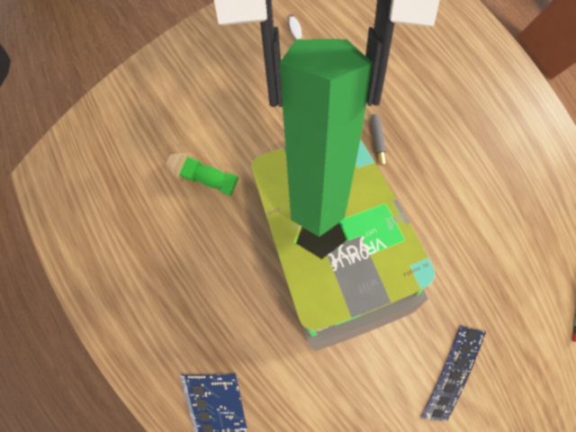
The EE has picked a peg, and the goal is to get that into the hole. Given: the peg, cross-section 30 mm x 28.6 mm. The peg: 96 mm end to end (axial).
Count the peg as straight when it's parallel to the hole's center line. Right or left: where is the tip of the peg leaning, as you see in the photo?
left
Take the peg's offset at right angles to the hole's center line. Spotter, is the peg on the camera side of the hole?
No
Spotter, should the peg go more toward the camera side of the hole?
Yes
